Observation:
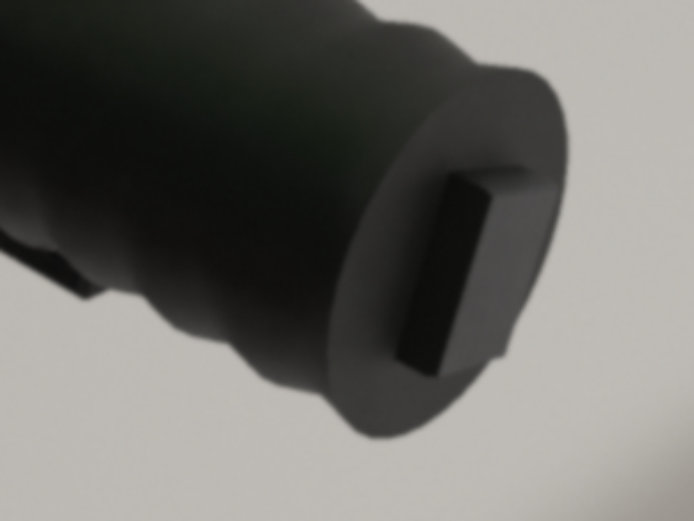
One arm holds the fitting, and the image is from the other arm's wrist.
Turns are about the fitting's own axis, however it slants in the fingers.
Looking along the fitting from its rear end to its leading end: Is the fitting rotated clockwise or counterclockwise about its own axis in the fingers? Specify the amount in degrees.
17 deg counterclockwise
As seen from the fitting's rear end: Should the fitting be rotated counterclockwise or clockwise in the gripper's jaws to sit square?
Clockwise
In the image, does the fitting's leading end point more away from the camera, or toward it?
Toward
